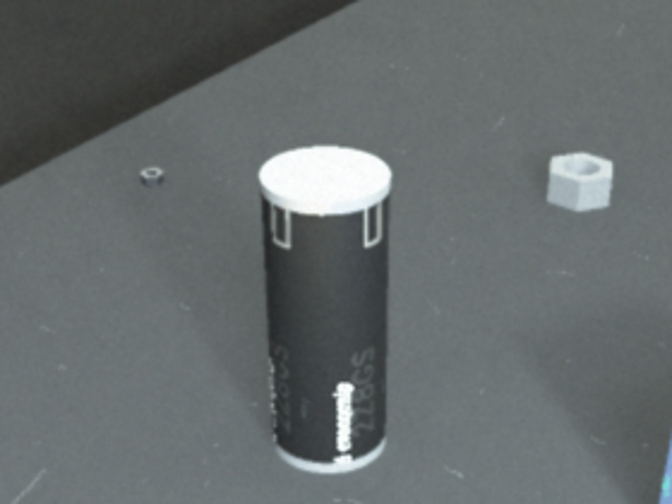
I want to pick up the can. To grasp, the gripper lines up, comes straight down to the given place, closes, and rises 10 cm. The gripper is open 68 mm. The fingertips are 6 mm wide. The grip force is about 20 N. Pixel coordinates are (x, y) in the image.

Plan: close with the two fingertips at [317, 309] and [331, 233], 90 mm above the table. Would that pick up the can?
Yes
